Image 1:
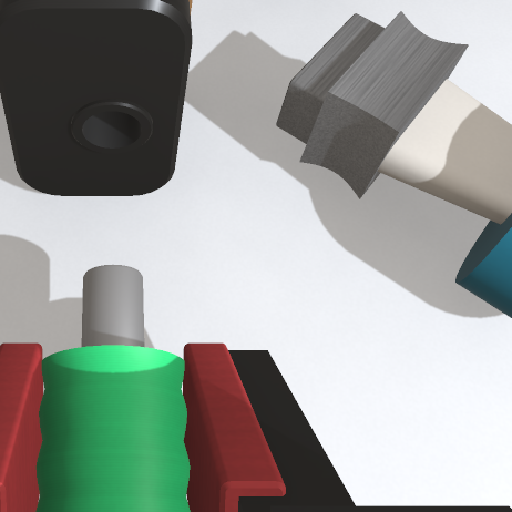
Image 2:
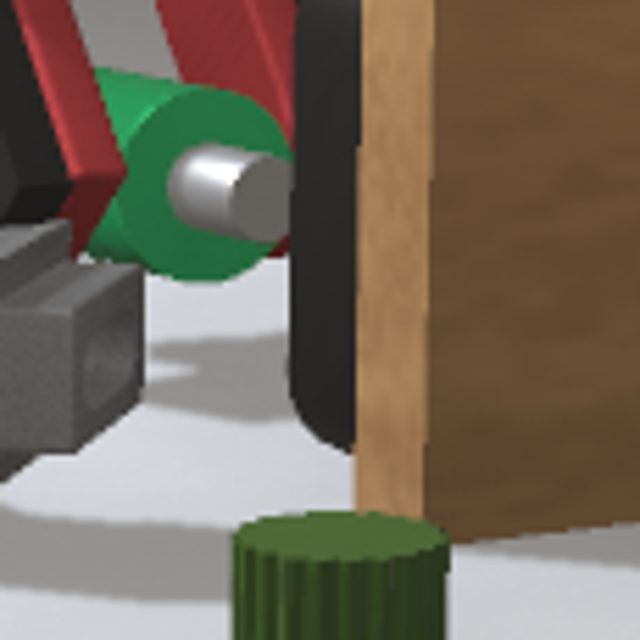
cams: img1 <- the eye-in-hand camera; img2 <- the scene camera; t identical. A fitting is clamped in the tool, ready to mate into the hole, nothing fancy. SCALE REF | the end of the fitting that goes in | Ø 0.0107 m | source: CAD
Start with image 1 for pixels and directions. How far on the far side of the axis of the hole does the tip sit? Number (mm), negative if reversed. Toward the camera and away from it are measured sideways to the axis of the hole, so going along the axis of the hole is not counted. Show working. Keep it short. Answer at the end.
Image 1: tip at (113, 275), hole at (111, 130)
Image 2: tip at (267, 200), hole at (388, 212)
Let g be the gap along the axis, d the offset away from image 1's camera, and s the offset to the right in image 1
s ≈ 0.2 mm
In image 1 it looks 25.7 mm out along the axis: 0.79 g + 0.62 d = 25.7
In image 2 it looks 3.2 mm across the axis (down is positive): 0.94 d + 0.34 s = 3.2
Solving: g = 29.9 mm, d = 3.3 mm
So: +3.3
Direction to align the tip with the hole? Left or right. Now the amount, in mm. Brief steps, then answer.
Tip at (113, 275), hole at (111, 130)
Gap along the axis ≈ 30.1 mm
Pushed straight in, it lands at (113, 140)
Its miss has a component of 1.2 px right
Scale that way ≈ 5.02 px/mm
Offset = 1.2 / 5.02 = 0.2 mm
So: Left, 0.2 mm
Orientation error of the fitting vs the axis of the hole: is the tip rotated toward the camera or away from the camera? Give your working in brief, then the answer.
If it were straight, the fitting would be seen about 64° from end-on
It's seen about 67° from end-on
Its back end leans 67 - 64 = 3° away from the camera, so its tip points toward the camera
So: Toward
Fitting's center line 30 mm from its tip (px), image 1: (113, 452)
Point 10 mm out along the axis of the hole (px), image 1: (111, 172)
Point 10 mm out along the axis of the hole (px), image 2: (347, 198)
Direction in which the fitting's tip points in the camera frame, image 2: [0.57, 0.09, -0.81]
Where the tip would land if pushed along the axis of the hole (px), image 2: (386, 241)
